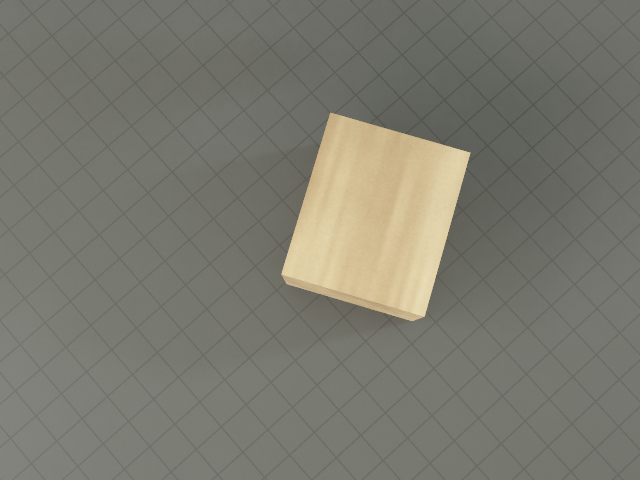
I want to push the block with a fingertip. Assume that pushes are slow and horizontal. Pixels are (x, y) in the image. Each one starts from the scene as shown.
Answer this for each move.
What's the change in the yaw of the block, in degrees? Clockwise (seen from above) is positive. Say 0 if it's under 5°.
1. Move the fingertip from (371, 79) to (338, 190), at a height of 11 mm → -24
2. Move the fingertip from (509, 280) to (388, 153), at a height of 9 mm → -36
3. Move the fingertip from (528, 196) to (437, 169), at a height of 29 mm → -17
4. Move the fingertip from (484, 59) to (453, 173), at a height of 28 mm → 14
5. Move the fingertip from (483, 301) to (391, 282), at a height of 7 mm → 19
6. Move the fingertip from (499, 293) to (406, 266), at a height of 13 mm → 14
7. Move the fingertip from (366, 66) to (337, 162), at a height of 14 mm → -19
